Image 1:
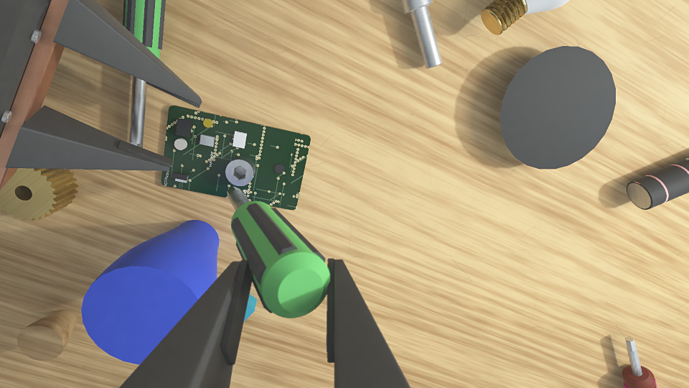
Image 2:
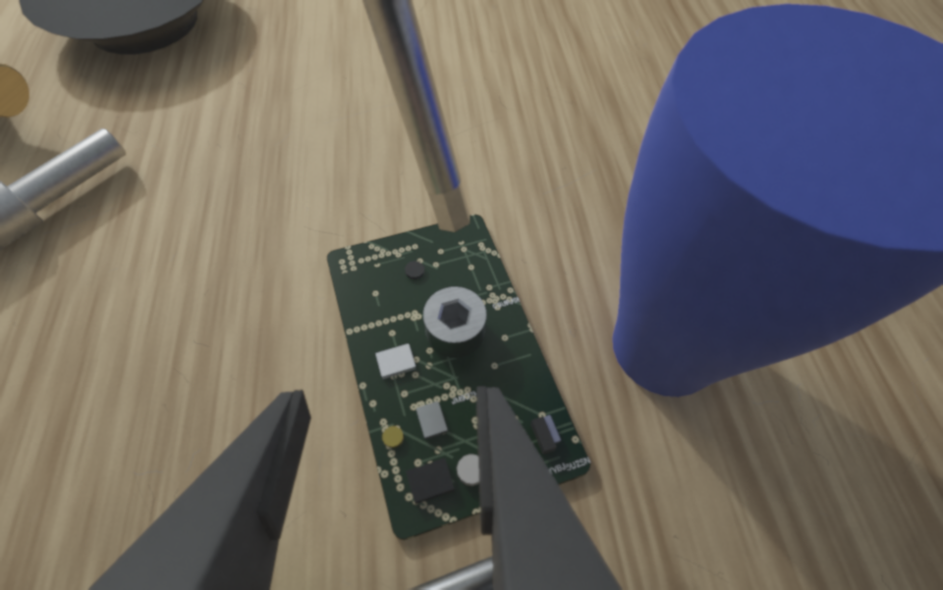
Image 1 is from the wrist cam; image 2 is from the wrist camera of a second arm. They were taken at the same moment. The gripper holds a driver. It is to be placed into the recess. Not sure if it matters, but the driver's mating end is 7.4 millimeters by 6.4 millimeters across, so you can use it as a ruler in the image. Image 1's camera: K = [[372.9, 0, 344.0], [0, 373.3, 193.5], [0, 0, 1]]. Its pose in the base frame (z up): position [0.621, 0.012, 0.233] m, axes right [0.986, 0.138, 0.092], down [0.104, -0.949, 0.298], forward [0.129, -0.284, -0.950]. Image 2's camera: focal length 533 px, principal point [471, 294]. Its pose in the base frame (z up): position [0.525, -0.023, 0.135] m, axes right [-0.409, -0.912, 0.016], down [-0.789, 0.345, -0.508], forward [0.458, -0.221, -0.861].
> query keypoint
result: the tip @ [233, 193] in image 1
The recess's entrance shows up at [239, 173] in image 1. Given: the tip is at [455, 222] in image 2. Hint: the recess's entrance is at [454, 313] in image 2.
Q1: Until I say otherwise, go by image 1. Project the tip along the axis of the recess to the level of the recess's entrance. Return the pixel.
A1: [244, 176]

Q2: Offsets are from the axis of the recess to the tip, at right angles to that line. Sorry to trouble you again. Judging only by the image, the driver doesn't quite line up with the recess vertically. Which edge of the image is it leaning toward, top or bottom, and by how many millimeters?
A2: Bottom, 2 mm

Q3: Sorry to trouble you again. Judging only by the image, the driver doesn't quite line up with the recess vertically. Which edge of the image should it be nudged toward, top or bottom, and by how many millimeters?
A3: Top, 2 mm

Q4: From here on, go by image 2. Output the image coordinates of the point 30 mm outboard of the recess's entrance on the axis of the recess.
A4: [453, 246]

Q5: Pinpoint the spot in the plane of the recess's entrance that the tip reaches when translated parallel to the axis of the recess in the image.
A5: [456, 302]

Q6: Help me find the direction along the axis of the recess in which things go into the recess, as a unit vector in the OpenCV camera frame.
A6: [-0.02, 0.51, 0.86]

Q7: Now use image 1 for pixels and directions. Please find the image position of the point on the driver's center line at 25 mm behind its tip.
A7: [241, 204]

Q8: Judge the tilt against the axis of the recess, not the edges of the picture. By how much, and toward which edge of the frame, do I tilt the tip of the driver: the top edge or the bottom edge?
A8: 4° toward the top edge

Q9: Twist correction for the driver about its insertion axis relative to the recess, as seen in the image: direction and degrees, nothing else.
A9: clockwise 14°

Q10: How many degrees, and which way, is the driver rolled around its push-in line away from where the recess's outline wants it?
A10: 14° counterclockwise.

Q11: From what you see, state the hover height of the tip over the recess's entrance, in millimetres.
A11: 34

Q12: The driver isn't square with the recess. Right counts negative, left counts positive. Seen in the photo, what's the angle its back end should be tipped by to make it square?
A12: 19°

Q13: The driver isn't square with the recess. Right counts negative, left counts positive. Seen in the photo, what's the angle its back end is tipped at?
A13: -19°

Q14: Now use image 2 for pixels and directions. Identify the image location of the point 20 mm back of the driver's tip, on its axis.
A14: [429, 138]

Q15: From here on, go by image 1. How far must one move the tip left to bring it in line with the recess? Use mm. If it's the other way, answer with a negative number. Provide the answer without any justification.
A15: +3

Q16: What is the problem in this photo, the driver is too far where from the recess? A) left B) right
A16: B

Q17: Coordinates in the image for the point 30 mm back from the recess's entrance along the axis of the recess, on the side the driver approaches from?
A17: [229, 187]
